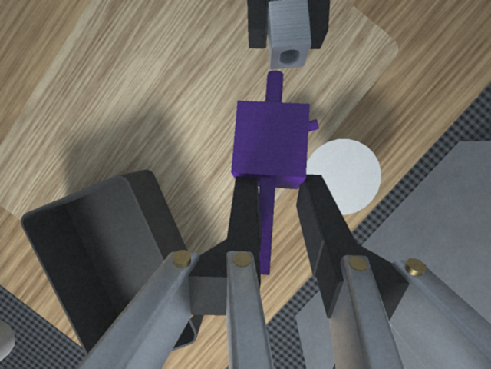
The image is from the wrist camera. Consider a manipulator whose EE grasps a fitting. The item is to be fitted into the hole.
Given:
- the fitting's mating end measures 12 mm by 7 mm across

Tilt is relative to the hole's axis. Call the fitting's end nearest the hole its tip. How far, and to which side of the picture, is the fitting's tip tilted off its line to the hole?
7.5° to the right

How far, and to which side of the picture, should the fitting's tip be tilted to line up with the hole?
7.5° to the left

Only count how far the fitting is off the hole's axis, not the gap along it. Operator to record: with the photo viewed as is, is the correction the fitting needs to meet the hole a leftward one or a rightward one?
Rightward

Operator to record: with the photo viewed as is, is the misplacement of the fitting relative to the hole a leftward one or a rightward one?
Leftward

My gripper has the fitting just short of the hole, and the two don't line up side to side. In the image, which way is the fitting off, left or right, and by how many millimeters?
Left, 6.6 mm

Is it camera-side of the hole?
Yes.

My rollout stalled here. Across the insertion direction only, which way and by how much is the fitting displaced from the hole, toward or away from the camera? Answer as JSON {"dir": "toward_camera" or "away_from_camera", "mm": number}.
{"dir": "toward_camera", "mm": 2.8}

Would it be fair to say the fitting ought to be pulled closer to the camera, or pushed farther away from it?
pushed

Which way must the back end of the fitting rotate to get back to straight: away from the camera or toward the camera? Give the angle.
Away from the camera, 7.0°

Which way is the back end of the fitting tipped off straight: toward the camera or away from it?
The back end is tipped toward the camera.

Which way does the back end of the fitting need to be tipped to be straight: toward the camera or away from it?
The back end needs to be tipped away from the camera.

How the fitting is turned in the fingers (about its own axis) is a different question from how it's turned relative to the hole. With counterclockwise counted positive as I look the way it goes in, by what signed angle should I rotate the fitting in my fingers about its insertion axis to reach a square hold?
-6.3°

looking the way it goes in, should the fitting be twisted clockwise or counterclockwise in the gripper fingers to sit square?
clockwise

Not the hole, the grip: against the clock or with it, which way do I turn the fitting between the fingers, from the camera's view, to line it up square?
with
